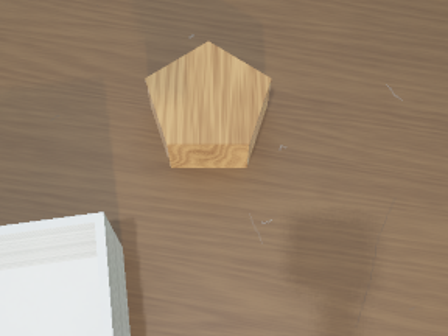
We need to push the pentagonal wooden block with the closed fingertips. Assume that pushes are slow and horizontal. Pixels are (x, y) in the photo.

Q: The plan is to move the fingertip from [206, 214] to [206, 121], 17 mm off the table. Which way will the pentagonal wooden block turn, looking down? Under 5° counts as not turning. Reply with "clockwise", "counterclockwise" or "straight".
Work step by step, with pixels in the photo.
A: In the photo, it goes mostly up.
The center of mass is at [208, 110]. Projected to the push's height, it's at [208, 105].
The push's line passes through the center of mass.
Pushing up, through the center of mass, slides it with almost no turn.
Answer: straight
